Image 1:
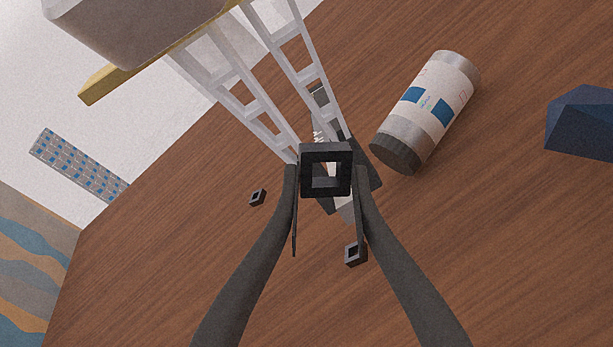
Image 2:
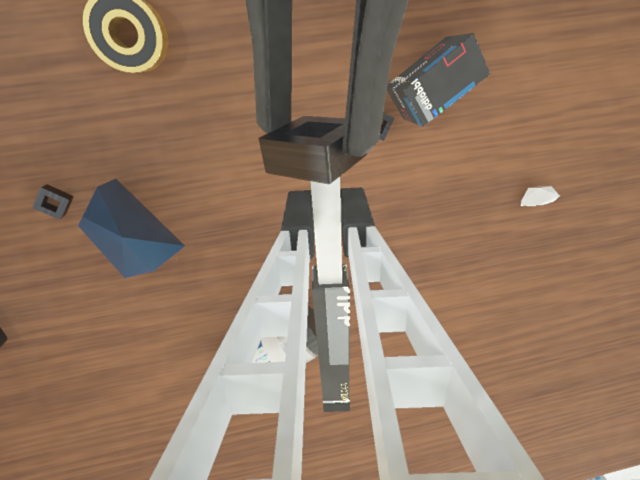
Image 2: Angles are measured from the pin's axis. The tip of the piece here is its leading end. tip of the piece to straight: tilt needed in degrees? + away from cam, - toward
+3°
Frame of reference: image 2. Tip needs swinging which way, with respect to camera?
Away from the camera.
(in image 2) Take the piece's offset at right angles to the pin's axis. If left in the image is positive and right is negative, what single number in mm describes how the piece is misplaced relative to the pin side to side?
+1.9 mm
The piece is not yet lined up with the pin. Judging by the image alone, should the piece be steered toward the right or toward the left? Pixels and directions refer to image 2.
Toward the right
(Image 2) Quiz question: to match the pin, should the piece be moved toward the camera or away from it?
Away from it
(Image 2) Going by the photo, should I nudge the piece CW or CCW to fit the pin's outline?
Nudge it 33° CCW.
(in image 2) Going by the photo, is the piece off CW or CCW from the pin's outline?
It's off 33° CW.
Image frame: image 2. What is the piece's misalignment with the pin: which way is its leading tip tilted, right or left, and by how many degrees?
Right, 3 degrees
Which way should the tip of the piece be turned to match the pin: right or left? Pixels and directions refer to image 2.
Left
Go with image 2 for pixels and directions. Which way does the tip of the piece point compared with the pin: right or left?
Right
